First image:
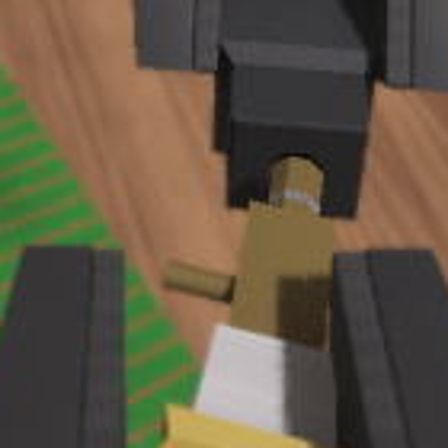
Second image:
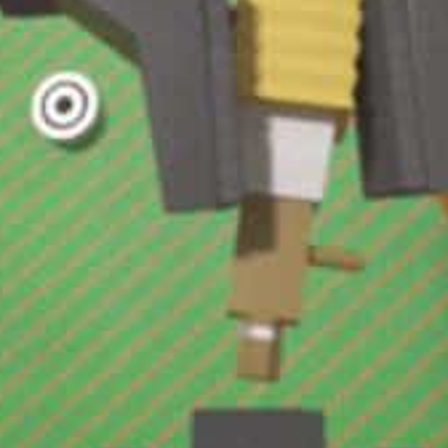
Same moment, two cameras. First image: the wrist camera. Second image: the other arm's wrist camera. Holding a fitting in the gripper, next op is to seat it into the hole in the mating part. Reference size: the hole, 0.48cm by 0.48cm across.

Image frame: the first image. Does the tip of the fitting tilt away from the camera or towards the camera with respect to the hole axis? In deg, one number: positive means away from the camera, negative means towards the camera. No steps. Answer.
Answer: 1
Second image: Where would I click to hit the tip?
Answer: (256,378)
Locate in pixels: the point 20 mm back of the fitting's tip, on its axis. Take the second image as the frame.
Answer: (278,184)
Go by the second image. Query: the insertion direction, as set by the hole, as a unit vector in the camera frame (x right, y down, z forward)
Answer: [0.00, 0.90, -0.44]
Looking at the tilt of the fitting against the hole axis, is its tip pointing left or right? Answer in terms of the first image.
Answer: Right
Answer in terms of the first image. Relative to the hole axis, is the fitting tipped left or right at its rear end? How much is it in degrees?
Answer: 8° left
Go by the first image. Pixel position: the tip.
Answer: (297,174)
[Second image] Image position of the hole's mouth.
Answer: (254,411)
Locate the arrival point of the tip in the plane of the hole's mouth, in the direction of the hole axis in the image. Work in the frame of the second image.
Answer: (257,409)
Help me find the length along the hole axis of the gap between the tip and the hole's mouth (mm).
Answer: 3
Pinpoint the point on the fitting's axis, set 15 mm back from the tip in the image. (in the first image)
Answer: (277,326)
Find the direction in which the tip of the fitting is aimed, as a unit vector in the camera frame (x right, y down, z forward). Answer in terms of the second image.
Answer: [-0.14, 0.89, -0.43]
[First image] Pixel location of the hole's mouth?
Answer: (295,172)
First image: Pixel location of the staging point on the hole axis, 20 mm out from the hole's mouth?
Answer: (303,381)
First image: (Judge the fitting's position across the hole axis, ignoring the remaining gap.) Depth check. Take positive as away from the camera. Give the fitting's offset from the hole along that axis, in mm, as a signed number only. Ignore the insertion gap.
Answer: -3
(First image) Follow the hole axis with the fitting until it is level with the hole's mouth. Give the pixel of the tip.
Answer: (296,148)
